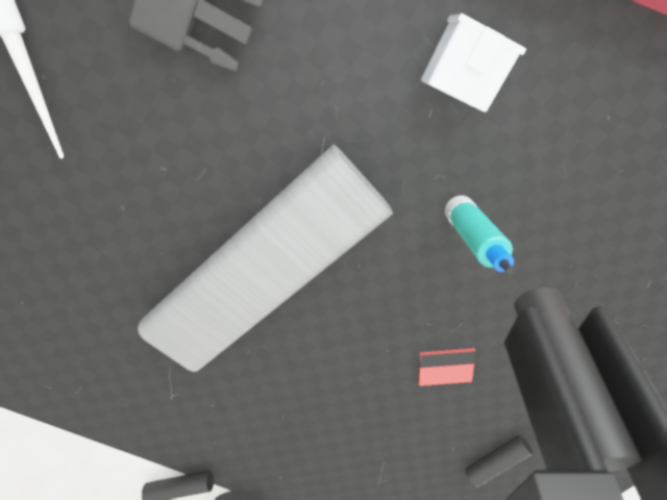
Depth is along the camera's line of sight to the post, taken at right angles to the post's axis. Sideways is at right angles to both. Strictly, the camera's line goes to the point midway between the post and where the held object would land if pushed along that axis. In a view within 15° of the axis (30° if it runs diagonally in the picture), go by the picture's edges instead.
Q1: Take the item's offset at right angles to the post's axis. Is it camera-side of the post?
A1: Yes.
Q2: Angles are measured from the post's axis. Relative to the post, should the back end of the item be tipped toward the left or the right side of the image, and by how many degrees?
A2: Toward the right side, 14 degrees
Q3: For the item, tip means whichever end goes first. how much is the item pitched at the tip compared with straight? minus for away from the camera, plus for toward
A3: +16°
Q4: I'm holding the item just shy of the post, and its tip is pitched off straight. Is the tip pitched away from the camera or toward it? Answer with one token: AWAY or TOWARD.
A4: TOWARD
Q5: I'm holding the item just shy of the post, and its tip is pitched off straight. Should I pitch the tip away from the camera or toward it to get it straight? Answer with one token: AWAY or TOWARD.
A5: AWAY
